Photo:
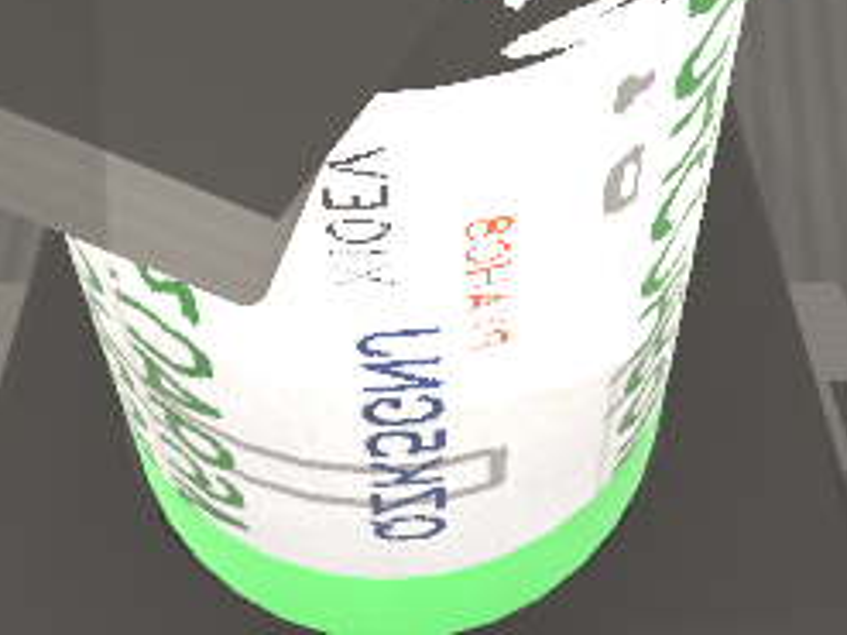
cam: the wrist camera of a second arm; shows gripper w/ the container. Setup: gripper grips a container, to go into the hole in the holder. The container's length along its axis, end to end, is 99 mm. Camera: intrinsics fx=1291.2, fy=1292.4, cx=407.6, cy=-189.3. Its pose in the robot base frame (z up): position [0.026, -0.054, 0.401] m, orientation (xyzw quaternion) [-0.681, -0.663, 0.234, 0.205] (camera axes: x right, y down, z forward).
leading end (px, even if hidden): (396, 355)
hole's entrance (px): (394, 351)
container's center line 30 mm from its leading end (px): (385, 174)
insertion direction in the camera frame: [0.00, 0.84, 0.54]
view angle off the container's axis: 28°
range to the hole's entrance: 14.2 cm
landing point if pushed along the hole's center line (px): (396, 374)
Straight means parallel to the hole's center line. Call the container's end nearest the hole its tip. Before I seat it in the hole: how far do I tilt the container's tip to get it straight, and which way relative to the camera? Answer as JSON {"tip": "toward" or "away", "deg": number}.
{"tip": "toward", "deg": 7}
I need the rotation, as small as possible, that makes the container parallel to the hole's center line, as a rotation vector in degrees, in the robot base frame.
[-1, -7, 0]
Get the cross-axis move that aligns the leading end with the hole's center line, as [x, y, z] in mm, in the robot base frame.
[-2.4, -0.3, -0.9]
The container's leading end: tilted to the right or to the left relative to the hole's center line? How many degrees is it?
right, 2°
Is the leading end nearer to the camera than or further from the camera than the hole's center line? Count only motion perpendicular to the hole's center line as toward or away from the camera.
nearer
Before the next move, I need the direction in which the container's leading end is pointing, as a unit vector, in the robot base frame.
[0.25, -0.02, -0.97]
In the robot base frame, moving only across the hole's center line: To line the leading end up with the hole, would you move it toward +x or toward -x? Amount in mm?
-x, 2.4 mm
